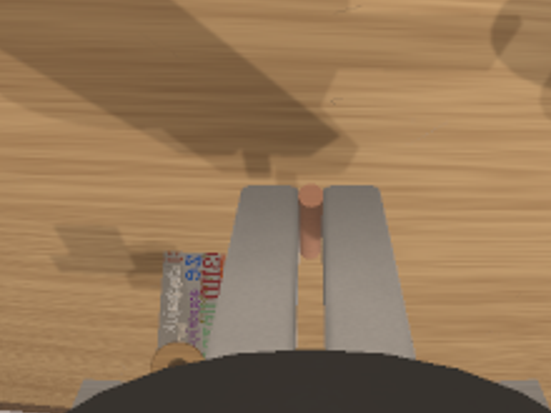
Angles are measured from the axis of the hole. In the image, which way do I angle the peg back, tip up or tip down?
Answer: Tip down
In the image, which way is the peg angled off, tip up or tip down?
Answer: Tip up
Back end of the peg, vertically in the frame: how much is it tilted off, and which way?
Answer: 3°, down
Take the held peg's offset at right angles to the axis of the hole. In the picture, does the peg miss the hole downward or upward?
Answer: It misses upward in the picture.
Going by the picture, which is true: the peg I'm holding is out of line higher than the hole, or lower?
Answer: higher
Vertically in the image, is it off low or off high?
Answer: High
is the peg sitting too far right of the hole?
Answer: yes
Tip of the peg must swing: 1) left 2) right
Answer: 1
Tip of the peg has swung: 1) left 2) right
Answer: 2
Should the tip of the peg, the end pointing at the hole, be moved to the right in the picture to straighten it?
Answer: No
